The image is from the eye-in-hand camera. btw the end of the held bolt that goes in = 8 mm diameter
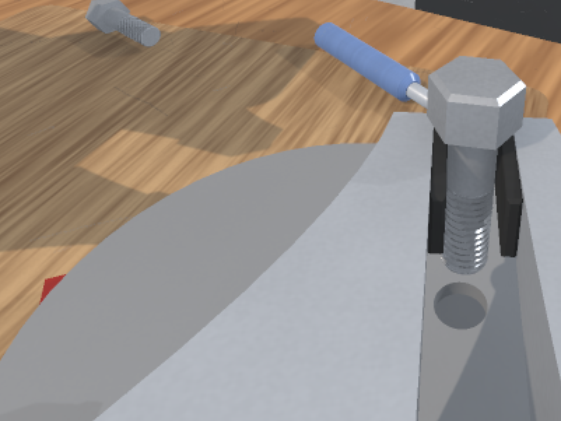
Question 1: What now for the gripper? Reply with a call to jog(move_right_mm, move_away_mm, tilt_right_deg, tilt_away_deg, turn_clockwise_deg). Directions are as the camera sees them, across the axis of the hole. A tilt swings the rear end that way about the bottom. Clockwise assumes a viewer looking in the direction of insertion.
jog(0.0, 0.0, 0, 0, 0)
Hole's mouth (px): (460, 304)
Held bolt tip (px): (464, 256)
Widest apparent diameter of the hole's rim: 54 px
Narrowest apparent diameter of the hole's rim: 47 px
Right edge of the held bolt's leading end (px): (487, 259)
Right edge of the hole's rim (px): (487, 307)
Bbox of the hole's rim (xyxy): [433, 282, 487, 329]
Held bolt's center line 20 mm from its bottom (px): (471, 159)
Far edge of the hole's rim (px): (462, 282)
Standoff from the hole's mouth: 11.1 mm
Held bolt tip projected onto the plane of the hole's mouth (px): (460, 304)
